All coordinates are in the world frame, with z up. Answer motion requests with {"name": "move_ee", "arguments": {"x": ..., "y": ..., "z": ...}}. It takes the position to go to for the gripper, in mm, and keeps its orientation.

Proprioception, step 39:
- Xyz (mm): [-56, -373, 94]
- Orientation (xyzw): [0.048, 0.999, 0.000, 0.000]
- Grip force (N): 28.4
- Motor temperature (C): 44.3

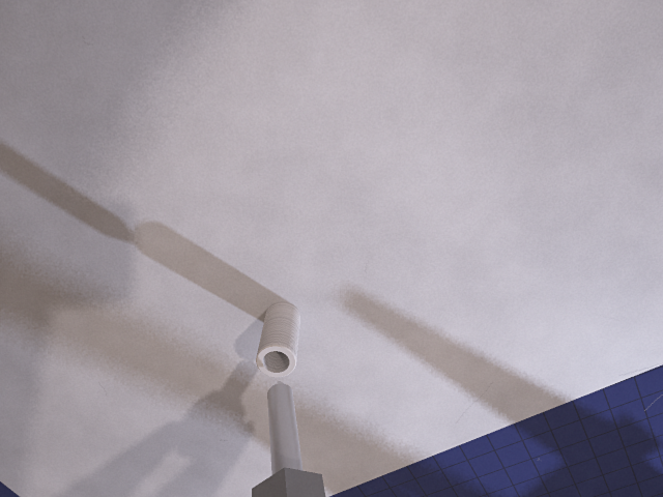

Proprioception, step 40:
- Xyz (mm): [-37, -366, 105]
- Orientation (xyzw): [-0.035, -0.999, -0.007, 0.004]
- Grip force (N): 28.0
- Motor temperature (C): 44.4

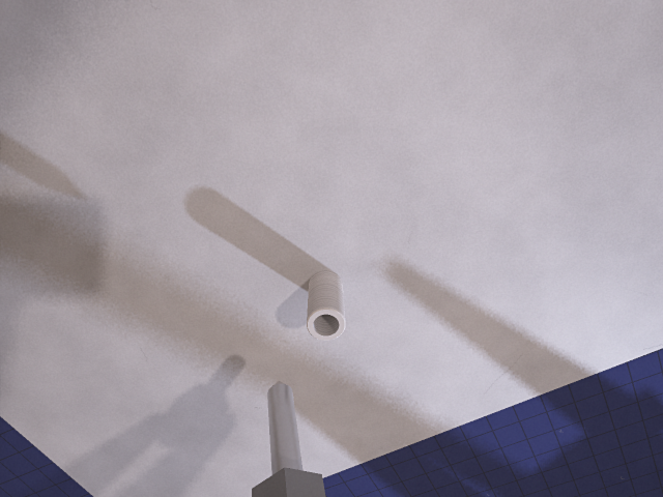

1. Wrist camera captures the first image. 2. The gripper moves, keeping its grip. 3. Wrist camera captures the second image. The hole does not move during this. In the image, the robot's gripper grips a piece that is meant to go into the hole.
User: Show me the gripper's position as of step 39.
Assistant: [-56, -373, 94]
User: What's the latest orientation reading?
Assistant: [-0.035, -0.999, -0.007, 0.004]
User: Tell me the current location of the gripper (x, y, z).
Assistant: [-37, -366, 105]
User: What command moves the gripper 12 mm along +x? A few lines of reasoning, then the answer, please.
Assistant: Now at [-37, -366, 105]
Move by [12, 0, 0]
x: -37 + 12 = -25
y: -366 + 0 = -366
z: 105 + 0 = 105
So: {"name": "move_ee", "arguments": {"x": -25, "y": -366, "z": 105}}
